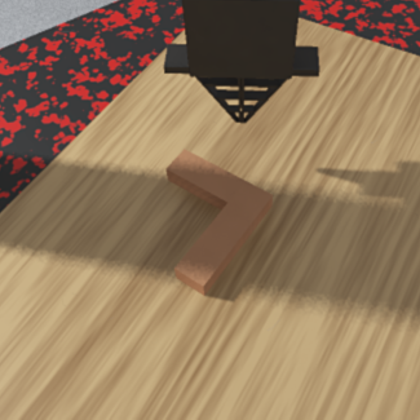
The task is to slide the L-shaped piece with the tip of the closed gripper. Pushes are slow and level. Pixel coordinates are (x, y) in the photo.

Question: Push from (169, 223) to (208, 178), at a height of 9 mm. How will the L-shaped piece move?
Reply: It slides, and turns clockwise by about 15° (seen from above).
